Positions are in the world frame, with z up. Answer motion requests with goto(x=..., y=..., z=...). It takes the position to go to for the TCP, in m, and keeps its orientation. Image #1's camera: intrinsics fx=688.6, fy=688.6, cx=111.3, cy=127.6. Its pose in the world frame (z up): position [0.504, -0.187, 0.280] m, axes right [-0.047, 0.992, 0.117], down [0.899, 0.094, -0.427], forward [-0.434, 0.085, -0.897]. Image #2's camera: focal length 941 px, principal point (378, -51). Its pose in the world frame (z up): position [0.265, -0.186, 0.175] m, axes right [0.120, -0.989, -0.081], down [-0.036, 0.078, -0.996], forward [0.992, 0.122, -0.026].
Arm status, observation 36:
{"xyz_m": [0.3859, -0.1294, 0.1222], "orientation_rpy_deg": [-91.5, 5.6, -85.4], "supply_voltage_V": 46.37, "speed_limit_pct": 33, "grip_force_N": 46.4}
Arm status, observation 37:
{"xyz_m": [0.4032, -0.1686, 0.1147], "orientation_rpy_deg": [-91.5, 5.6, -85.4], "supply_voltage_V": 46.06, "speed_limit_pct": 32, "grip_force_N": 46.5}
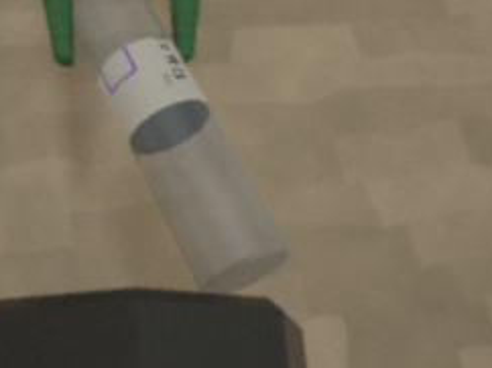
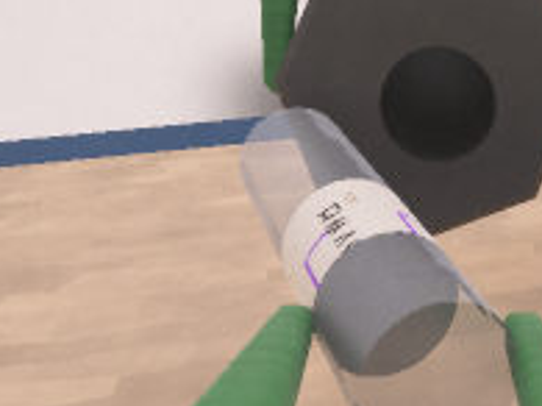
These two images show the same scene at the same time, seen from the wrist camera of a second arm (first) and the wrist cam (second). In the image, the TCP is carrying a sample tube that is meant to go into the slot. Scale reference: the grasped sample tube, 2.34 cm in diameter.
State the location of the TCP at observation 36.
[0.3859, -0.1294, 0.1222]
